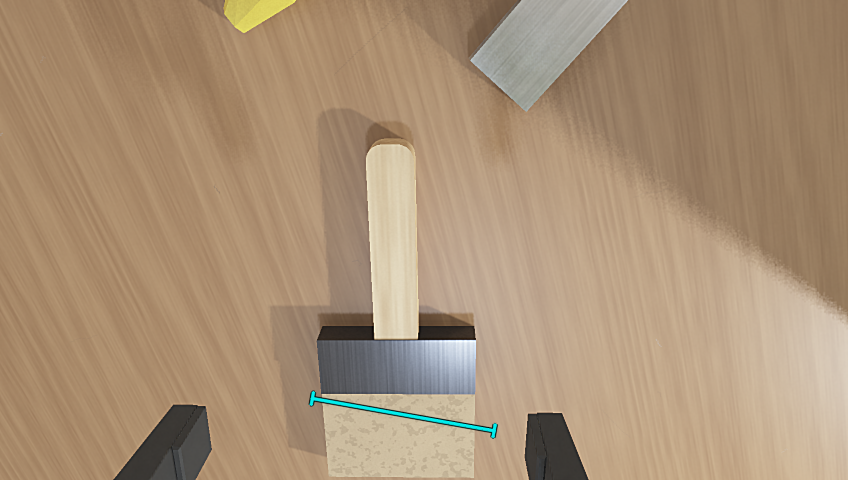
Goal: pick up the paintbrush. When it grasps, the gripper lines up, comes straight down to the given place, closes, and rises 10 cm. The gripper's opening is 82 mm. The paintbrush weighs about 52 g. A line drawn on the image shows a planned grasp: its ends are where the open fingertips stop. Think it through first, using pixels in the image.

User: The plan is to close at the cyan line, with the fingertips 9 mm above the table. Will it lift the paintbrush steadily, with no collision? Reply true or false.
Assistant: Open fingertips: (312, 398) and (494, 430)
Way in: clear.
The fingers overlap it by 4 mm from their tips.
Width at the pads: 70 mm
Once gripped, the pads press on it about 5° from head-on.
Weight: about 52 g
Center of mass: (397, 357), 27 mm horizontally from the middle of where it's gripped
The pads can hold that.
Answer: true
